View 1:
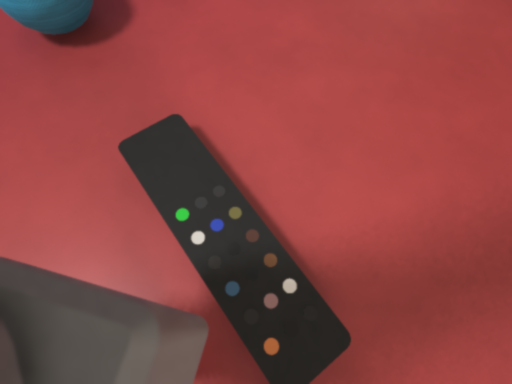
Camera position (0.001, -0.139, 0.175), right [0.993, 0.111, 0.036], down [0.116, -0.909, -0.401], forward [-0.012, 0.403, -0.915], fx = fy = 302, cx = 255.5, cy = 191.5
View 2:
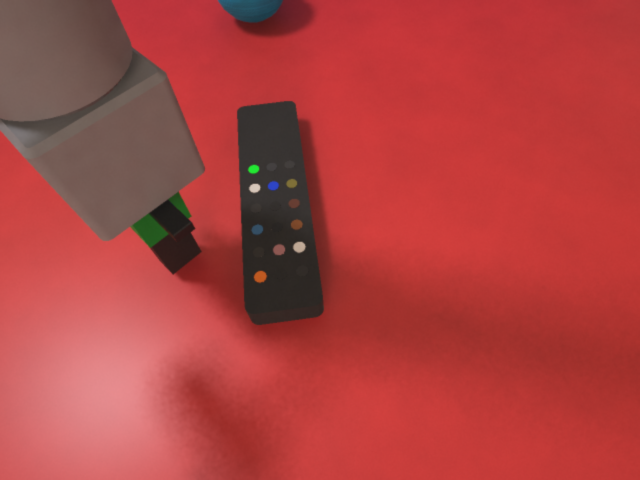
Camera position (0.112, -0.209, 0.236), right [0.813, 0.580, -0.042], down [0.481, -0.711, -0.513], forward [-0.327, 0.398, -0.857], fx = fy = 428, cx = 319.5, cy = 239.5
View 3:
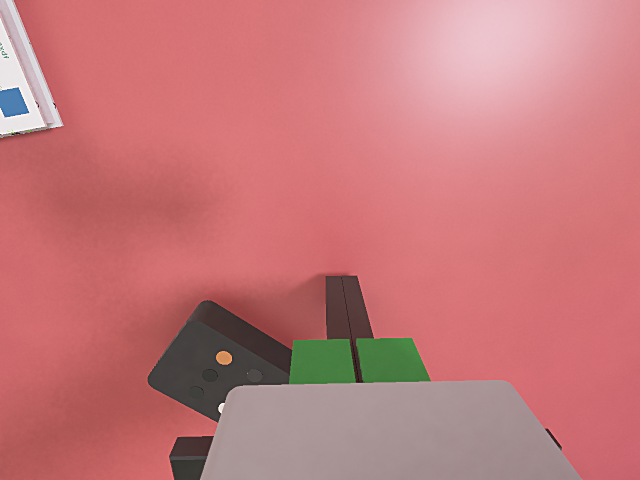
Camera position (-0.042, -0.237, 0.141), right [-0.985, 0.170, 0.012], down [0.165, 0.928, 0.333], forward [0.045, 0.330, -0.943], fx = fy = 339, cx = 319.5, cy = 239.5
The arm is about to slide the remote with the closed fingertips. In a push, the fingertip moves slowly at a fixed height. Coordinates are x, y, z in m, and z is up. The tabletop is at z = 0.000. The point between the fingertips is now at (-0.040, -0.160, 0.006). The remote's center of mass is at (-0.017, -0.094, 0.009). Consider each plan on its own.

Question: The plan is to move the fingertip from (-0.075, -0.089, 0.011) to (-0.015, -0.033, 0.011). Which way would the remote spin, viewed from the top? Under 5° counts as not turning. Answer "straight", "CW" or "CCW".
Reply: CW

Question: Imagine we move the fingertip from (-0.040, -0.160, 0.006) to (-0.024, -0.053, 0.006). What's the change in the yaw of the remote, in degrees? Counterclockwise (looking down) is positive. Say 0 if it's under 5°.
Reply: -25

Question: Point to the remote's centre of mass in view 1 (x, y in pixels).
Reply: (222, 235)

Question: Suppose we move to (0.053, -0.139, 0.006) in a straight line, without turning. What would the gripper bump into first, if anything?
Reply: The remote

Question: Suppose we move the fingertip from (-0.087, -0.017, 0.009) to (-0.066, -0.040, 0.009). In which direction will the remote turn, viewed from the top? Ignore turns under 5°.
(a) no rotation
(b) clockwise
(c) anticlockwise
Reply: a

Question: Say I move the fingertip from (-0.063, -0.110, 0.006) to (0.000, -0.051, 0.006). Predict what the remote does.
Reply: It slides, and turns clockwise by about 45° (seen from above).

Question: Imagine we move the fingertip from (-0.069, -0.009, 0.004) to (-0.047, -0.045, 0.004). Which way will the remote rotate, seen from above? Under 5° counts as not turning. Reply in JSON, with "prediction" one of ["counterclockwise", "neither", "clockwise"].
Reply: {"prediction": "neither"}

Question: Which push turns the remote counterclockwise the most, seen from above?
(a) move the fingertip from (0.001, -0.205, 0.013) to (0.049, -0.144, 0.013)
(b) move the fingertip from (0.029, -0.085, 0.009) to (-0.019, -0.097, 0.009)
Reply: (a)

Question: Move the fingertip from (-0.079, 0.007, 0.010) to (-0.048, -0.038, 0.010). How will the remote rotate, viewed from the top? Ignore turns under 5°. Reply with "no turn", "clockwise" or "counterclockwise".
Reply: no turn
